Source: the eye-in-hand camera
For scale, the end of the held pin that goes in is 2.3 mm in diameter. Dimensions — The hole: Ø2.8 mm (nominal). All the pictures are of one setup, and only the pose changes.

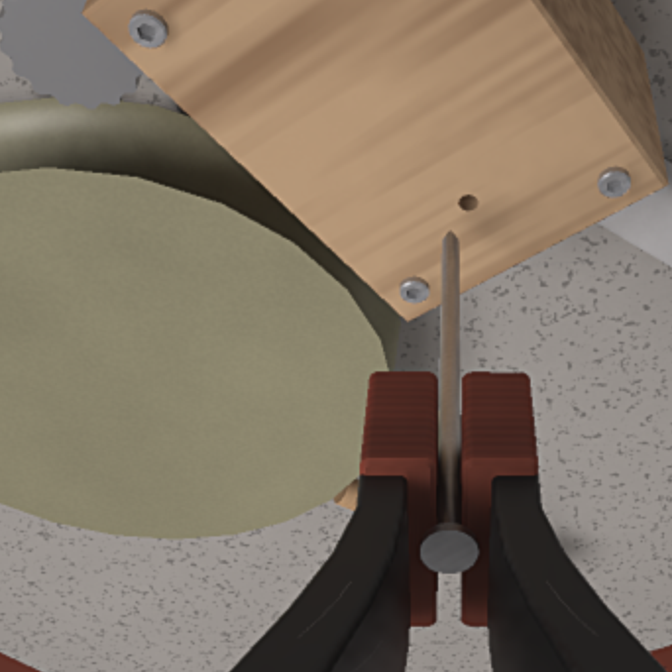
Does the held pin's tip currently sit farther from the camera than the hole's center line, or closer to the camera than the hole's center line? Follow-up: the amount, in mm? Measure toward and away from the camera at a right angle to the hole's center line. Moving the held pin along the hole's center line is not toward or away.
farther, 2 mm

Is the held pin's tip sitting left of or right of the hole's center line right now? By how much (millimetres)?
left, 2 mm

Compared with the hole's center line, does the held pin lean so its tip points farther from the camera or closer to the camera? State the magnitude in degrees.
farther, 15°

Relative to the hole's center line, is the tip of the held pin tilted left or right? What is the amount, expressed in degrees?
0°

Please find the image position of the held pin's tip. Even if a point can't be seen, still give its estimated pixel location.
(450, 231)

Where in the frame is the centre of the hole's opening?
(468, 202)

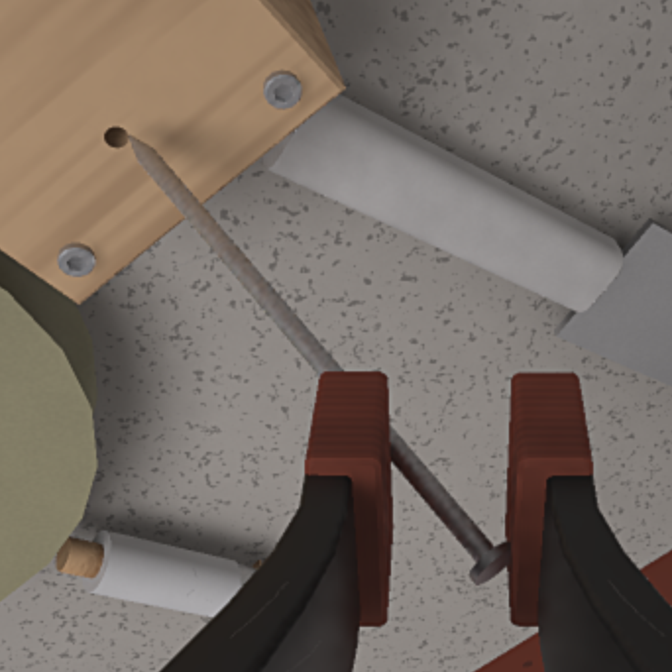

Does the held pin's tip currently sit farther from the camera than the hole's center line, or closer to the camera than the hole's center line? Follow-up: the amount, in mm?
closer, 1 mm

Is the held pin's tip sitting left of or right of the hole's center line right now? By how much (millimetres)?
right, 1 mm

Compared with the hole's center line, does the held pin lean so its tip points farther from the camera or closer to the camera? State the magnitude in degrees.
closer, 13°

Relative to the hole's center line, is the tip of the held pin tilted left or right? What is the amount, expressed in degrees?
left, 25°

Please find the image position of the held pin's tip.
(129, 136)

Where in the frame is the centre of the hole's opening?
(116, 137)

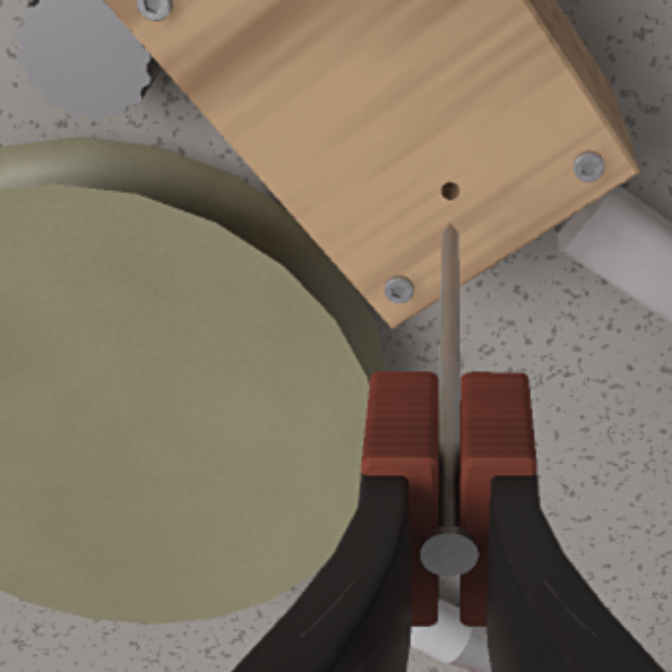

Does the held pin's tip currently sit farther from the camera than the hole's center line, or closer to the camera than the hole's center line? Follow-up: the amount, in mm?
0 mm

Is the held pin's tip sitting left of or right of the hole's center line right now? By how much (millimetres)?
0 mm

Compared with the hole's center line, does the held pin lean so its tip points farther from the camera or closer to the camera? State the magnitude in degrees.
0°

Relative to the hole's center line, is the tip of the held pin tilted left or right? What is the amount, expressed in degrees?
0°

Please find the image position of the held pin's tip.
(450, 224)

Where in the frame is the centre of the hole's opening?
(450, 191)

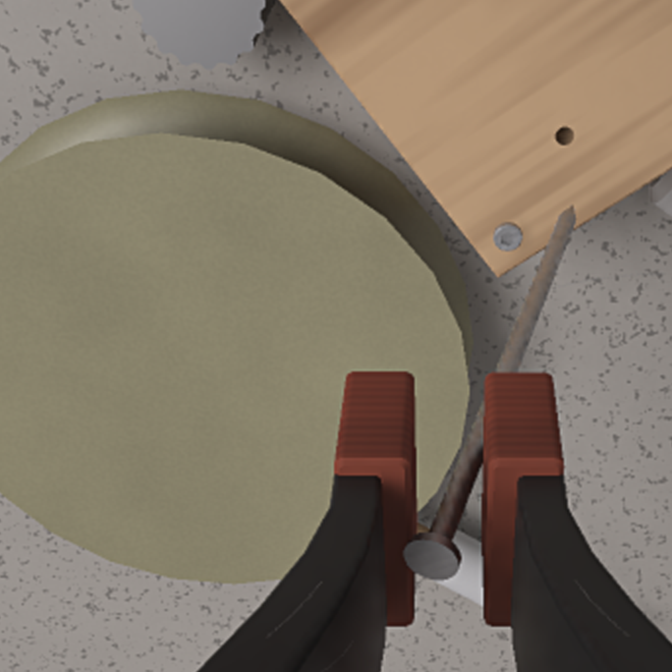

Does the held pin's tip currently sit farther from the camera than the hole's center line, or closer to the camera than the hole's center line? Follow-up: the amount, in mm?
farther, 2 mm

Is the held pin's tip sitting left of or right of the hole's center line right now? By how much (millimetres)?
left, 1 mm

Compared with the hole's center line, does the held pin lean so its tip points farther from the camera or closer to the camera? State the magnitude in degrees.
0°

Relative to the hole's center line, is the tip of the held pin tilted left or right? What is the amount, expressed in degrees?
right, 16°

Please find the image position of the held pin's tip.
(572, 206)

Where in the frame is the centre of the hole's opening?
(564, 136)
